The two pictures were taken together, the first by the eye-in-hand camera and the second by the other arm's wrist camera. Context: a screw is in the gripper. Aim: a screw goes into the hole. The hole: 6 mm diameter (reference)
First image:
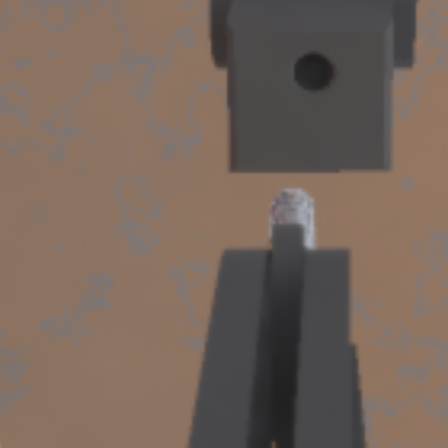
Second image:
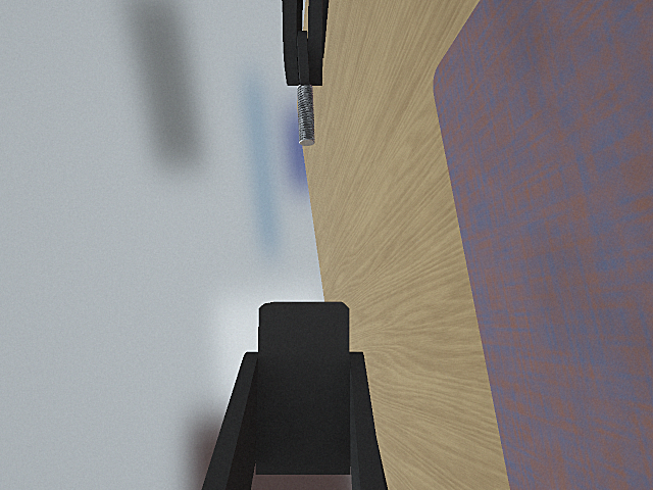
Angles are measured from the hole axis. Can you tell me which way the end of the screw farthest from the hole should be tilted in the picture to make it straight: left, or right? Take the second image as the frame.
Right
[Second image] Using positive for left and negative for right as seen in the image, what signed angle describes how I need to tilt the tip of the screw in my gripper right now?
2°
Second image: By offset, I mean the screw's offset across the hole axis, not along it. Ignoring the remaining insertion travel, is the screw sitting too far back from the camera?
No.
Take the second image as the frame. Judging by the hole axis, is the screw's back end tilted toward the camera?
no
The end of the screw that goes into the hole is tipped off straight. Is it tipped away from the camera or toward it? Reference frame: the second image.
toward
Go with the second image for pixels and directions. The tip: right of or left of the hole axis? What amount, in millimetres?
right, 1 mm
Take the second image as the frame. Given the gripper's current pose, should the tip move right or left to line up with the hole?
left
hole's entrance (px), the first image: (313, 73)
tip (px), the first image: (292, 206)
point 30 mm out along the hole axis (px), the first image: (305, 154)
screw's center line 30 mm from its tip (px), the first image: (289, 369)
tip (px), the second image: (307, 142)
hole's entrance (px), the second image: (303, 302)
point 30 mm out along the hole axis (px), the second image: (304, 203)
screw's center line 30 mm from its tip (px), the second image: (303, 53)
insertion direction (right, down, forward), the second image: [0.00, 0.99, -0.12]
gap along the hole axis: 48 mm
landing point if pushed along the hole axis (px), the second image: (306, 303)
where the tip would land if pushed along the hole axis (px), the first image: (308, 63)
